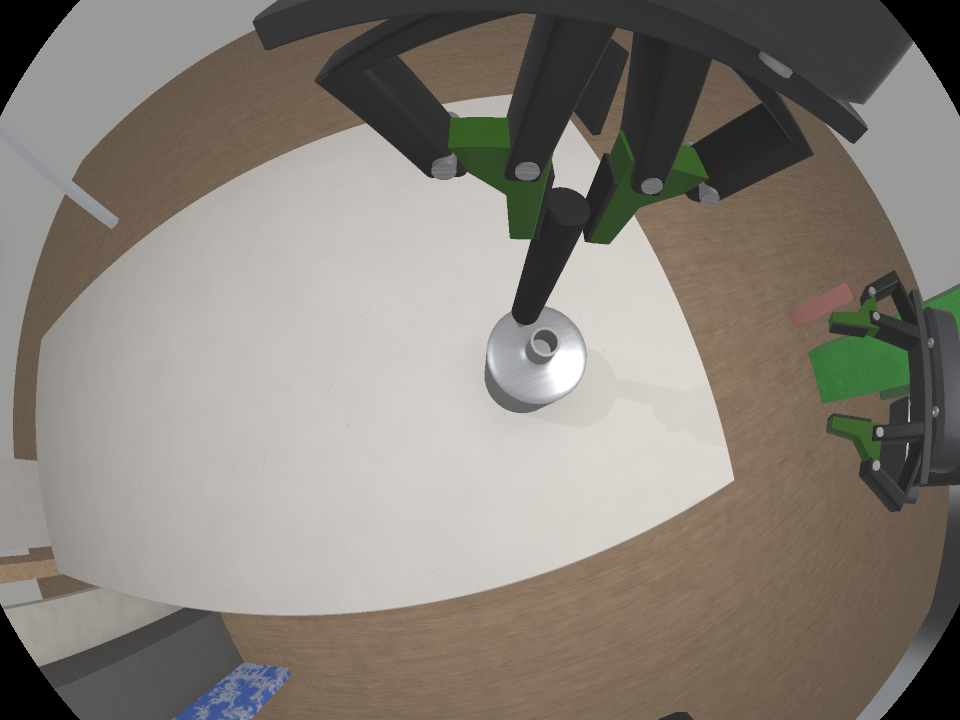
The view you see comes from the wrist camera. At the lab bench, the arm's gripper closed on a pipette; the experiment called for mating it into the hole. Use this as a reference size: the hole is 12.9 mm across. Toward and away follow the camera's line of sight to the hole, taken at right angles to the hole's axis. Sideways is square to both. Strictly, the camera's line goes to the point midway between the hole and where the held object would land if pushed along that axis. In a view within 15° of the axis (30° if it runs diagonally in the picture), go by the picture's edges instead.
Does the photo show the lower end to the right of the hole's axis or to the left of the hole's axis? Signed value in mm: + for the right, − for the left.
-15.4

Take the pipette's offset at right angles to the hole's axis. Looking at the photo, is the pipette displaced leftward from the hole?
Yes

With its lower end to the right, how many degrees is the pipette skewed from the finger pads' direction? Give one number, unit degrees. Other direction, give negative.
-1

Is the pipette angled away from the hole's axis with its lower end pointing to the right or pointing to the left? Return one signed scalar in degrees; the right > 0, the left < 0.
-1

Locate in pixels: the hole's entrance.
(545, 341)

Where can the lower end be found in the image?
(520, 325)

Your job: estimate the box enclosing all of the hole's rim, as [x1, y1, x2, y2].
[533, 329, 557, 353]

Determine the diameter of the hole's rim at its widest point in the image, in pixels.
25

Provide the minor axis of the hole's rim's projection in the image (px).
23

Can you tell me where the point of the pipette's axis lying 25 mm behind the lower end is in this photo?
(527, 307)

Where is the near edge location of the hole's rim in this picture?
(540, 351)

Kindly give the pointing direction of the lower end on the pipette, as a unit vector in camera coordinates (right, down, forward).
[-0.01, 0.22, 0.98]

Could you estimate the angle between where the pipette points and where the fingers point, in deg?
1

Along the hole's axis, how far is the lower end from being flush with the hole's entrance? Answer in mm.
7.3 mm

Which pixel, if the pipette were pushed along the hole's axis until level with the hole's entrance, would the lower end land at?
(518, 330)

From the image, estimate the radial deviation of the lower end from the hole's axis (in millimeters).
15.4
